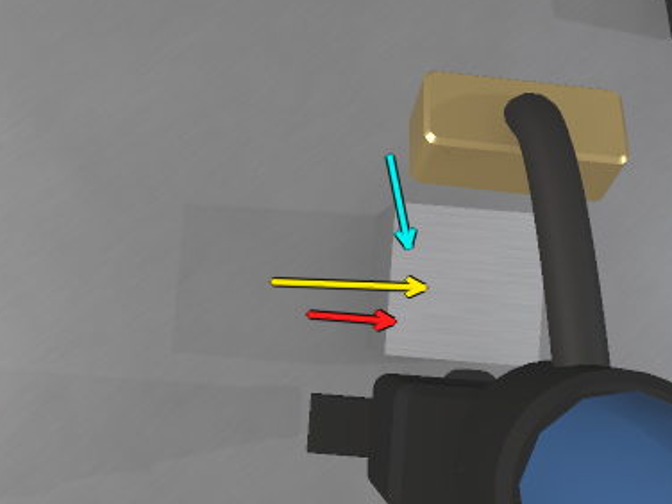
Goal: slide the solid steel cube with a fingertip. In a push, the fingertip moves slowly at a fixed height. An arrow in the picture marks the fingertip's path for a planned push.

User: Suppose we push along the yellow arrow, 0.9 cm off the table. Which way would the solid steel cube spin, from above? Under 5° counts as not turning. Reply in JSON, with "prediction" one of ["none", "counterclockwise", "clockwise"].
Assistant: {"prediction": "none"}
